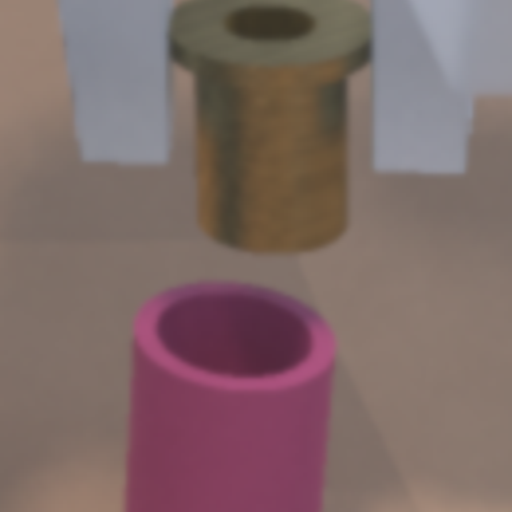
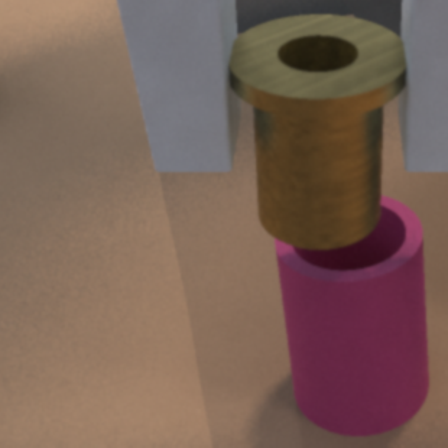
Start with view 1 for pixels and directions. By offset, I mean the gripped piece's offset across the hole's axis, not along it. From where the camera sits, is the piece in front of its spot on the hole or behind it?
behind
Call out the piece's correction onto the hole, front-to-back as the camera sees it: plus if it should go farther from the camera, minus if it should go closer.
-6.2 mm
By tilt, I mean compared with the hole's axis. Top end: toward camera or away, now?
away
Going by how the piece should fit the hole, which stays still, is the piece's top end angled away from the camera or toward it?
The top end is angled 2 degrees away from the camera.
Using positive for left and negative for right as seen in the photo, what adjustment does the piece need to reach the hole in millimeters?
+2.5 mm
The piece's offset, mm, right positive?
2.5 mm
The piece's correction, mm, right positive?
-2.5 mm
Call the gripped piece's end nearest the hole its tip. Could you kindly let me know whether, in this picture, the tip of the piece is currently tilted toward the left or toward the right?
The tip is tilted toward the right.
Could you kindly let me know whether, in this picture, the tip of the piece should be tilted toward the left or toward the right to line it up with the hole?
The tip should be tilted toward the left.
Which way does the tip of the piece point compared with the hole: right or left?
Right
